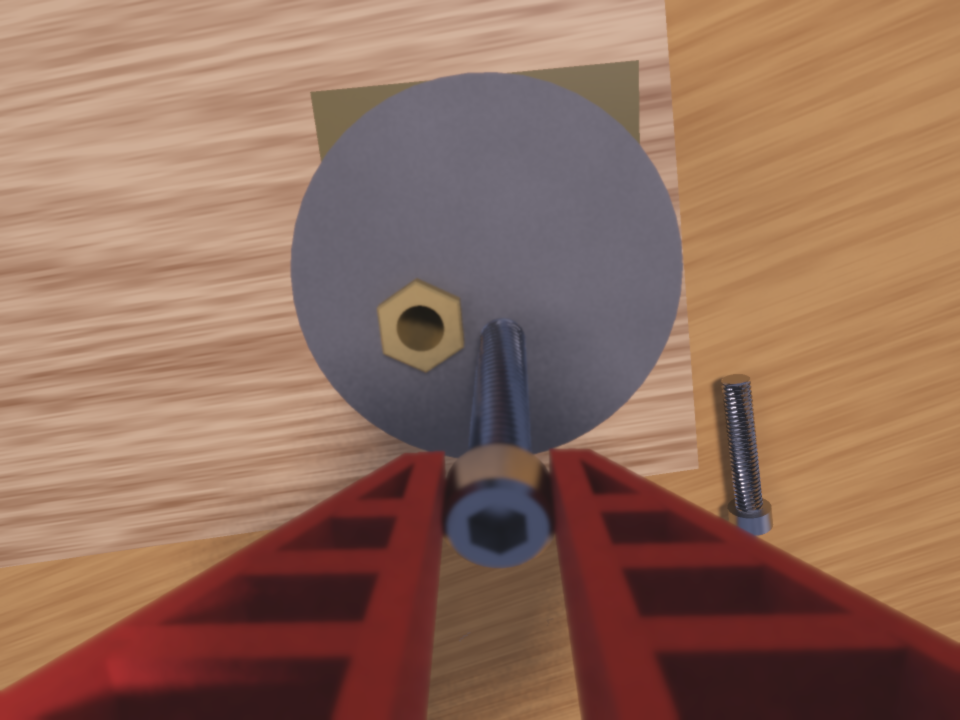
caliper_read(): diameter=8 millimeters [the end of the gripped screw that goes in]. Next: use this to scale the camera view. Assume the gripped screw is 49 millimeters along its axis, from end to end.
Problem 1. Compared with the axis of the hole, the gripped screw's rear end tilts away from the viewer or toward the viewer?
away
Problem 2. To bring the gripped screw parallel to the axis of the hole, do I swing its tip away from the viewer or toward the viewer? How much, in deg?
8° away
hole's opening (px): (420, 328)
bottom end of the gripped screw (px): (502, 337)
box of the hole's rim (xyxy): [396, 305, 444, 351]
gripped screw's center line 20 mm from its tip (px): (501, 395)
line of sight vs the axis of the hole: 17°
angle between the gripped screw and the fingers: 8°
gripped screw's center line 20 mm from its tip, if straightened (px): (505, 377)
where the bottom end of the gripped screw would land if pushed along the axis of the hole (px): (502, 336)
